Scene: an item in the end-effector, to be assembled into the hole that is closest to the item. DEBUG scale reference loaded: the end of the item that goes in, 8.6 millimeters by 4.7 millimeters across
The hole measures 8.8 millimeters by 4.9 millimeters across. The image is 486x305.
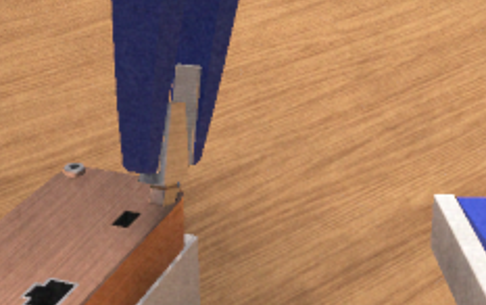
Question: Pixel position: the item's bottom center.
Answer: (162, 203)
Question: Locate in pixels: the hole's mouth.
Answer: (126, 219)
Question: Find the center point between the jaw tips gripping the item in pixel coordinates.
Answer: (163, 168)
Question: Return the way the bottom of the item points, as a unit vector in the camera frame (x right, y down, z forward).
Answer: [-0.09, 1.00, 0.01]
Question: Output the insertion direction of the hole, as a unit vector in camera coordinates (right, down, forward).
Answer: [0.03, 0.94, 0.34]
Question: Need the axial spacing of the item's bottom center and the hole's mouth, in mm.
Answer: 2.9 mm
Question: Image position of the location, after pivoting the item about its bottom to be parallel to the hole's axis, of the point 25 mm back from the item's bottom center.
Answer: (158, 122)
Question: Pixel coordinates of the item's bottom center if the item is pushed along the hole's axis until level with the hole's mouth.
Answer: (162, 212)
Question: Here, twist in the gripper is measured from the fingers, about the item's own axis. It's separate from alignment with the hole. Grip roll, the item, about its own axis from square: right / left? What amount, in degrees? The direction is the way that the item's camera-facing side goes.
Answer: Can't tell exactly from this view: somewhere between 13 deg left and 19 deg right. A closer look or another angle would help.
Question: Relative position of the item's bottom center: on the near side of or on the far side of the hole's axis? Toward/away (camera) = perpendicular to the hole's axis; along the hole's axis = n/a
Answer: far side
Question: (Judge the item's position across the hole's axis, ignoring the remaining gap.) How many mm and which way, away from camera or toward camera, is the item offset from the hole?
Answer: 2.5 mm away from the camera.
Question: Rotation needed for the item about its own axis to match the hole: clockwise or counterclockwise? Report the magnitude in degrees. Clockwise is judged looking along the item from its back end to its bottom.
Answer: Unclear from this view: somewhere between 23 deg clockwise and 9 deg counterclockwise. I'd look again from closer, or from another side.
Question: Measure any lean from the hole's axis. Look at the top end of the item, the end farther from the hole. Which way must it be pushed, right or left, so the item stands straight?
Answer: Left
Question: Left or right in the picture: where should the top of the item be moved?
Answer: Left
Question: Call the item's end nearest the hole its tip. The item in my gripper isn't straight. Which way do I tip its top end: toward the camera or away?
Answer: Toward the camera.
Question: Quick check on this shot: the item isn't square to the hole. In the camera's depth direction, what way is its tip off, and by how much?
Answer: Toward the camera, 19°
